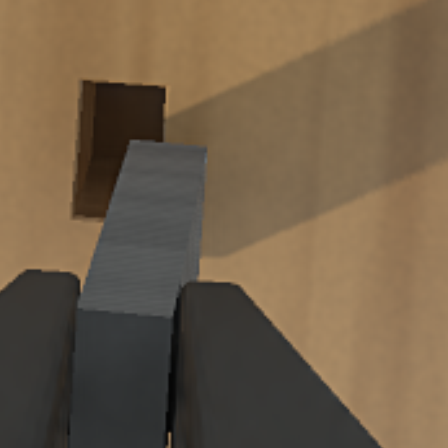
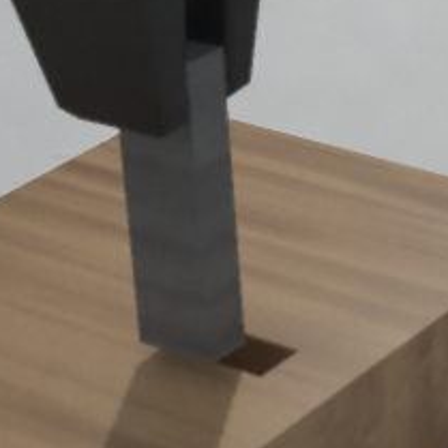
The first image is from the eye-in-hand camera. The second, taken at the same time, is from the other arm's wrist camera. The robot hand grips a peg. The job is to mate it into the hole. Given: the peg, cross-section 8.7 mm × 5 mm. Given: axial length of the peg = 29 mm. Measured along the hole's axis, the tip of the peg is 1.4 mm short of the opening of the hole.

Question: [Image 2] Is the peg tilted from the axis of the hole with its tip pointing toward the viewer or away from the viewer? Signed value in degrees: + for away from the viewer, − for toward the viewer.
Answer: -3
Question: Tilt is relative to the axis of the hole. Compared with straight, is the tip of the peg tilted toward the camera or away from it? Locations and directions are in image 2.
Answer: The tip is tilted 3° toward the camera.
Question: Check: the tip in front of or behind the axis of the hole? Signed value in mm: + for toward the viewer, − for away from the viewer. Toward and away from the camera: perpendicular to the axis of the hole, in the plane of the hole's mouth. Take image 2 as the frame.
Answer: 0.5
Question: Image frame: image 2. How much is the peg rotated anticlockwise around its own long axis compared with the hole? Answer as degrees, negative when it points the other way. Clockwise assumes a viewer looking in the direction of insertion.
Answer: 0
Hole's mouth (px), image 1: [119, 152]
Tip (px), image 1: [164, 207]
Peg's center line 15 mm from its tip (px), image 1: [143, 293]
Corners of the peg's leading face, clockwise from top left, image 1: [130, 139], [207, 146], [198, 275], [122, 268]
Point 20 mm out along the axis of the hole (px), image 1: [96, 250]
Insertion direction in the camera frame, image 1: [0.05, -0.09, 0.99]
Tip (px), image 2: [192, 343]
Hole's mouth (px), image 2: [239, 350]
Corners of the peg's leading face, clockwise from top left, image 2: [139, 342], [174, 322], [245, 343], [211, 364]
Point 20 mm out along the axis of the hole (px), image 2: [225, 156]
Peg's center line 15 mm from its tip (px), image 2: [179, 194]
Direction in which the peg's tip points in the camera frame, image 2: [0.05, 0.88, 0.47]
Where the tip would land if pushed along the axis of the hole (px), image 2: [193, 356]
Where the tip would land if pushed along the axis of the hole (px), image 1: [165, 200]
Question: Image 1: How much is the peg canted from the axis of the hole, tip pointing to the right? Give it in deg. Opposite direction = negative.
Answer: 2
